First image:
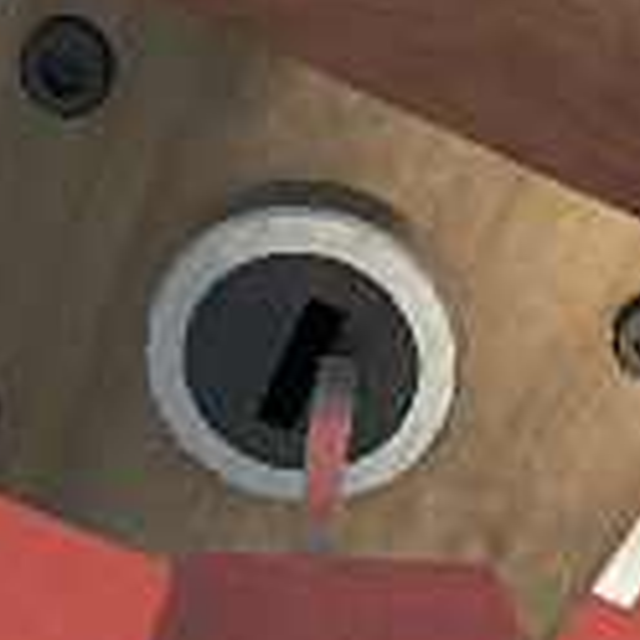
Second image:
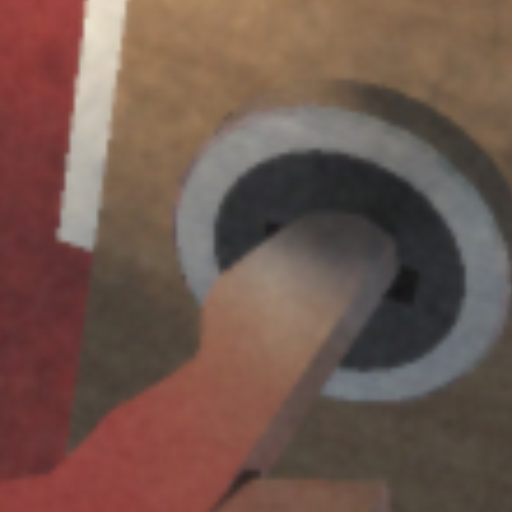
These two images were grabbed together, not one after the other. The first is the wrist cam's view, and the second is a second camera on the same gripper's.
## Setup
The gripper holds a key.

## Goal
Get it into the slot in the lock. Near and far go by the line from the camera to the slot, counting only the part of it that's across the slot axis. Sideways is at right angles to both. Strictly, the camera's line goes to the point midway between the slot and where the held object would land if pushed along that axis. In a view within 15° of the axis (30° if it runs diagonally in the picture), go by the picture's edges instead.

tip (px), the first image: (338, 376)
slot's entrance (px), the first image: (300, 366)
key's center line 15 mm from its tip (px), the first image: (319, 515)
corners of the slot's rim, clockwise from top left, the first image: (309, 295), (348, 312), (291, 433), (253, 417)
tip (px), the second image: (336, 229)
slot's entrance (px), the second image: (340, 263)
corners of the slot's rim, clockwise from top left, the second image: (266, 220), (420, 270), (412, 306), (260, 257)
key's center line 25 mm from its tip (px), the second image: (174, 451)
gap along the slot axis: 0.2 mm
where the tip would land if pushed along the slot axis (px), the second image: (338, 227)
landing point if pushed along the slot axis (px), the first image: (338, 374)
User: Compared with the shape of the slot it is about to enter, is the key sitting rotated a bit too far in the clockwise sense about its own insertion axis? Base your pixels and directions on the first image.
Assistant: No
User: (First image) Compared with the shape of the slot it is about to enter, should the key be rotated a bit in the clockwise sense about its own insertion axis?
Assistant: Yes
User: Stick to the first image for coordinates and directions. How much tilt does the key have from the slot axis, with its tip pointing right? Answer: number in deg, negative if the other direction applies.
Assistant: -3
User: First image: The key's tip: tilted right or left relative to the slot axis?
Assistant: left
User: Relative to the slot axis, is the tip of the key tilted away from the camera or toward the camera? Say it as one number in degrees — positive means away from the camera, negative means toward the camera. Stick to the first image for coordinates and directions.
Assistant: -1
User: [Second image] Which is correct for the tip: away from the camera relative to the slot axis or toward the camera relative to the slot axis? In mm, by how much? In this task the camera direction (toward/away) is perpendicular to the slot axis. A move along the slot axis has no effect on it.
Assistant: toward, 2.0 mm
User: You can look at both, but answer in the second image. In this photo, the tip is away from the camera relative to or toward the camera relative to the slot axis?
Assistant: toward
